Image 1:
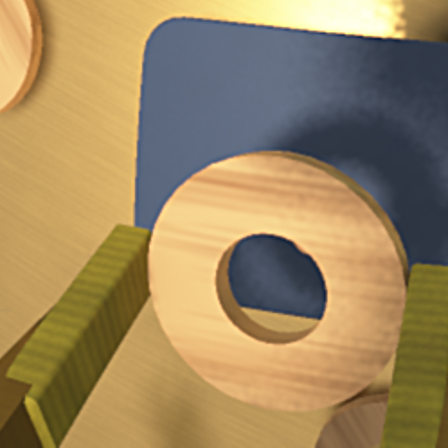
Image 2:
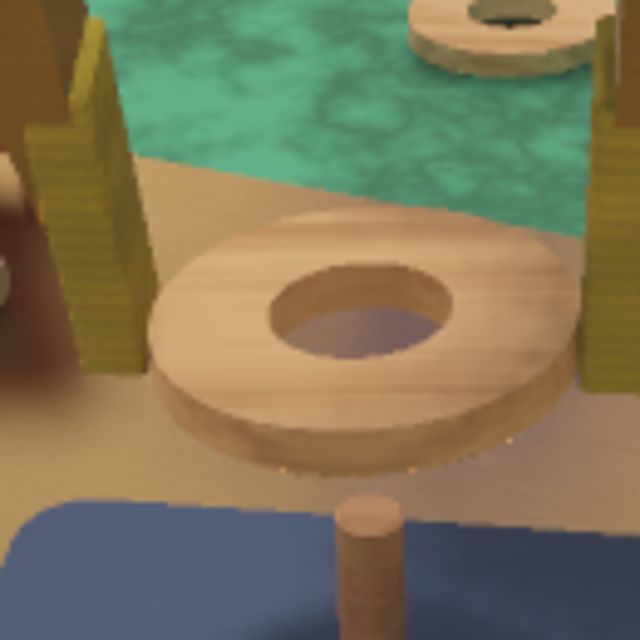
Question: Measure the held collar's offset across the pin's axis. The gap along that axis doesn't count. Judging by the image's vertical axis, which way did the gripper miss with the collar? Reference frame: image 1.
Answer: Down
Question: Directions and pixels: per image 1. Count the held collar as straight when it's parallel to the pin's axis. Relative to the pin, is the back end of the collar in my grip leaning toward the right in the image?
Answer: No
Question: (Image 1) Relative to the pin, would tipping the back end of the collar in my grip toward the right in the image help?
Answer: Yes
